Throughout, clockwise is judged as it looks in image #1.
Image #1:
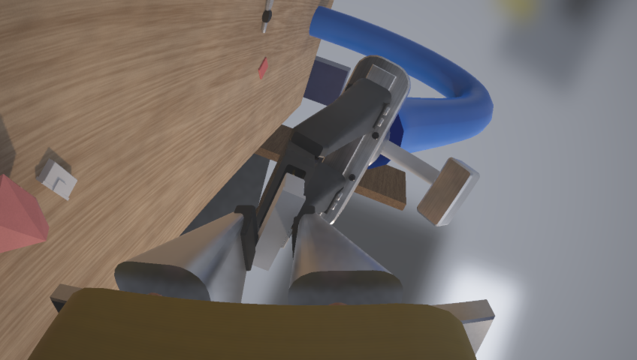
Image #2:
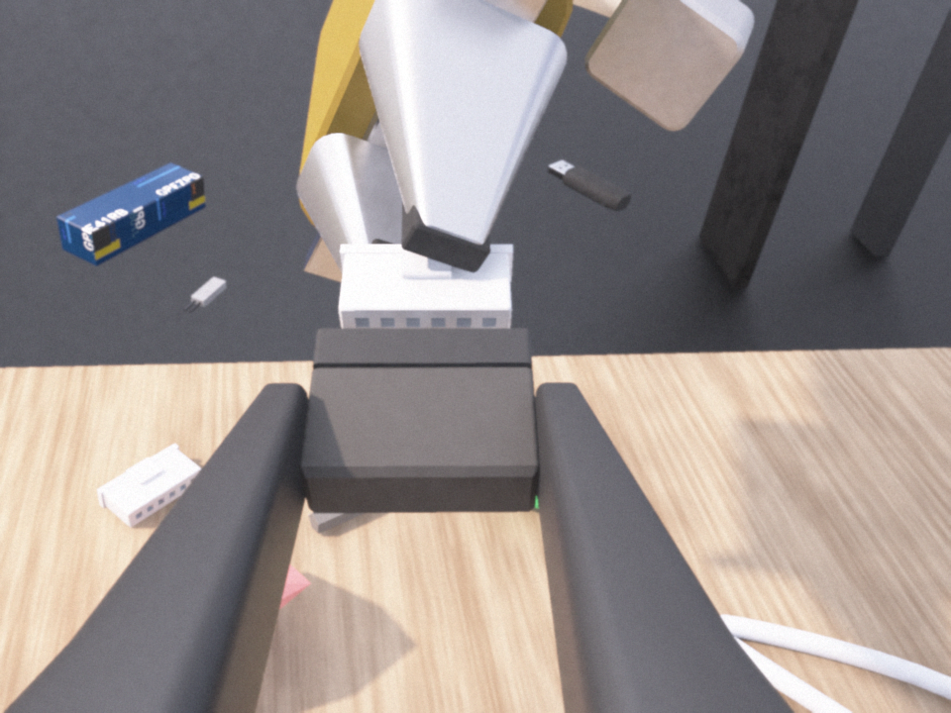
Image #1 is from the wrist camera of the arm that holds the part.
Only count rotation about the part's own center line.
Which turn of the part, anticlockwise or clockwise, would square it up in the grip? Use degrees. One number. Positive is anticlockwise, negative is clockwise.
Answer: 26

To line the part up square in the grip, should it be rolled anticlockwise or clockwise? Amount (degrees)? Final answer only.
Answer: 26 deg anticlockwise
